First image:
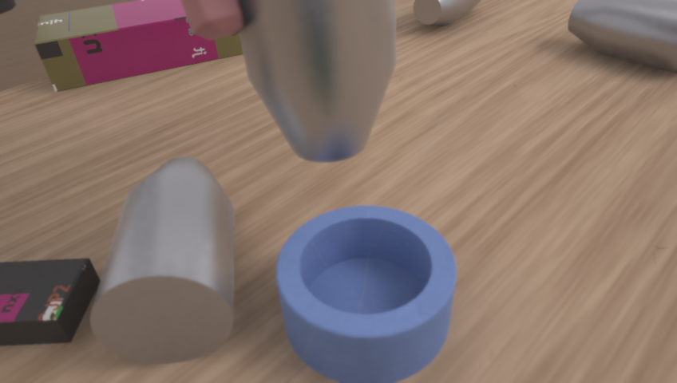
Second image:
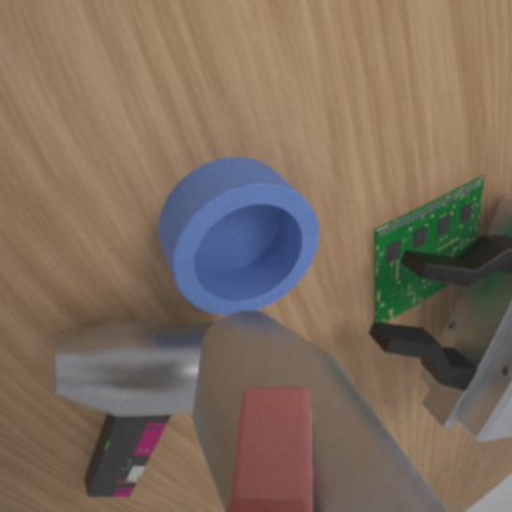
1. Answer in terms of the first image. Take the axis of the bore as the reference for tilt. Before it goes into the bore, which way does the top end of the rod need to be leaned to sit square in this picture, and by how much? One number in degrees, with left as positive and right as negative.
-2°
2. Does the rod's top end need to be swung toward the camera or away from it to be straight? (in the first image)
The top end needs to be swung toward the camera.
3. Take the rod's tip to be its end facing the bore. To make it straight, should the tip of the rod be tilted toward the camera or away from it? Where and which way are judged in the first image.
The tip should be tilted 3° away from the camera.
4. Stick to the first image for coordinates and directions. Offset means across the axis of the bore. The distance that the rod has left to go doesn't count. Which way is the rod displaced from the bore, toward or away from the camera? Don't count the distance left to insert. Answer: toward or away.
away
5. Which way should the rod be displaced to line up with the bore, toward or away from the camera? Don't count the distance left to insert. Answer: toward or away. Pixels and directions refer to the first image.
toward
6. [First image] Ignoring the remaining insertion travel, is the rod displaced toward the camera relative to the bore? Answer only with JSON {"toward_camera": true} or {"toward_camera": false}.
{"toward_camera": false}
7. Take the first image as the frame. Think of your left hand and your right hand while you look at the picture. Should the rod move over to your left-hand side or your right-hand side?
It should move over to the right-hand side.
